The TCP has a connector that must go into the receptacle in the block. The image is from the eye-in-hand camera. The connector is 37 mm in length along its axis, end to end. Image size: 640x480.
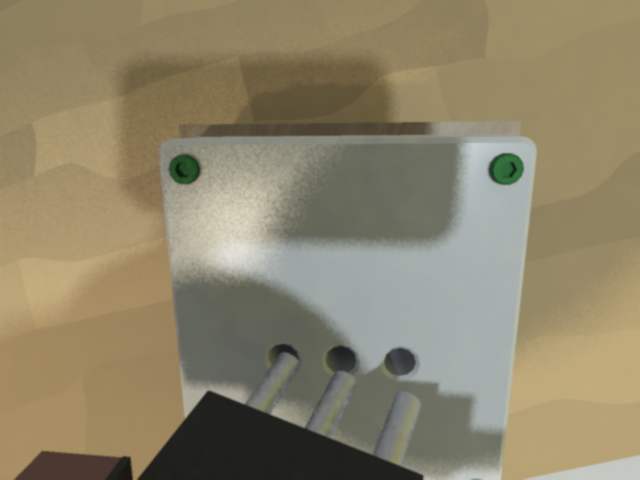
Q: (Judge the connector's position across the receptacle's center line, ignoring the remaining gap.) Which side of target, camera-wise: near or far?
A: Near.

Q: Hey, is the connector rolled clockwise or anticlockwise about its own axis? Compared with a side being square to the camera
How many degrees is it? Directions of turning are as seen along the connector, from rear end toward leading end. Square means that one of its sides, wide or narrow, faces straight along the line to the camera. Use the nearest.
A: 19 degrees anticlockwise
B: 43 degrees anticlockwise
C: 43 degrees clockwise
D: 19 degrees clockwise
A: A

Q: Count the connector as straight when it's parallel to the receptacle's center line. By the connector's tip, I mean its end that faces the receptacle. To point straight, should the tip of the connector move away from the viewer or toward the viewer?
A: away

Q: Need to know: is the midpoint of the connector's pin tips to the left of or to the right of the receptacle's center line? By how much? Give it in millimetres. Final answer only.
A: 1.1 mm right

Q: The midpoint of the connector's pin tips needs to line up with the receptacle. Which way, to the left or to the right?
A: left

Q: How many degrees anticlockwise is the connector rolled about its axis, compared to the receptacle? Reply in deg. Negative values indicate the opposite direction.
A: -2

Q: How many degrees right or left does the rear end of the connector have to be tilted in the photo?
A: 20° right.

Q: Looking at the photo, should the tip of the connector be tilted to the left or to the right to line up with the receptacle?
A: To the left.
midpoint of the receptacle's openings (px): [340, 361]
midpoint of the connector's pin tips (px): [345, 380]
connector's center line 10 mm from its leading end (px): [322, 424]
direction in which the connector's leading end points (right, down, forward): [0.43, -0.53, 0.73]
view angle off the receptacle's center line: 30 degrees
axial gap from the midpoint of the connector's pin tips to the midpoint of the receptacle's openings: 7.9 mm
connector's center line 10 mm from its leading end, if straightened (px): [343, 413]
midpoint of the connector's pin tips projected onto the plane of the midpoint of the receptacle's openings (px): [346, 358]
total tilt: 29 degrees
